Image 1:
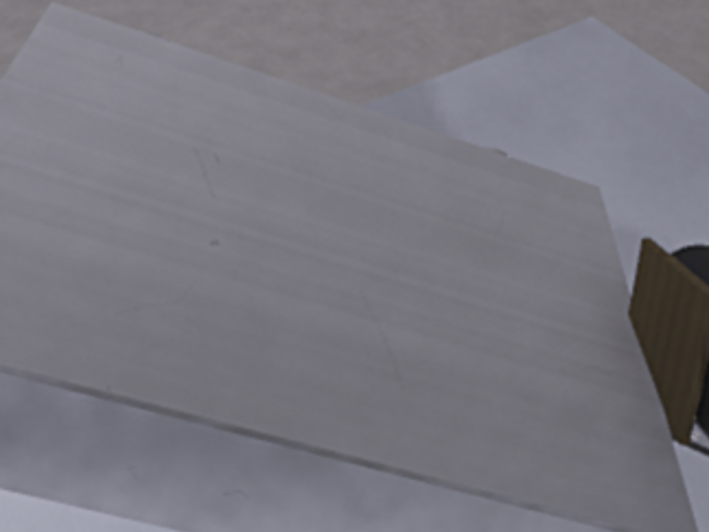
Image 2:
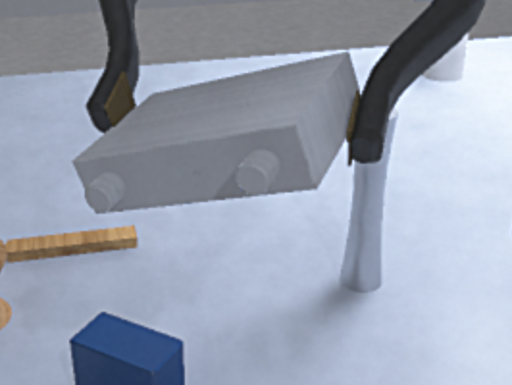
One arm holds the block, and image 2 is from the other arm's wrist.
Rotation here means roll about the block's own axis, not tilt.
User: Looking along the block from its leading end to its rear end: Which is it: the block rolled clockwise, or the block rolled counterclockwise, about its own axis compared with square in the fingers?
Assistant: counterclockwise
